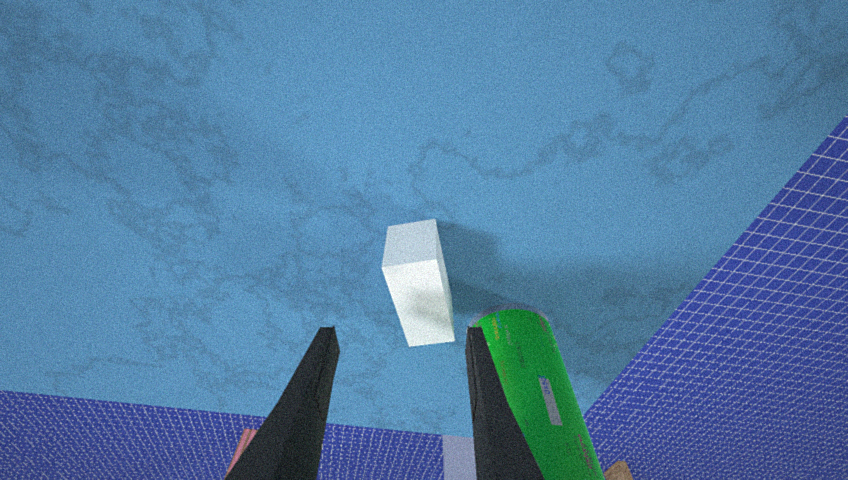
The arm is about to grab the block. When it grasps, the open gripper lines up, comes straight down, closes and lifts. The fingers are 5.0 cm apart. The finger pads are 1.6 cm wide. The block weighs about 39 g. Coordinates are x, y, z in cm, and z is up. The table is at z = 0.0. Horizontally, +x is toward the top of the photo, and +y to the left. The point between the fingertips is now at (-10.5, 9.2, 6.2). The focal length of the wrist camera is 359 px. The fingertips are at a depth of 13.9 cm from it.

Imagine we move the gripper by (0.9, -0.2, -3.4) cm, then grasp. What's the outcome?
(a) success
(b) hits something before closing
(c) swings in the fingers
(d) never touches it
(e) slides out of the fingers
a
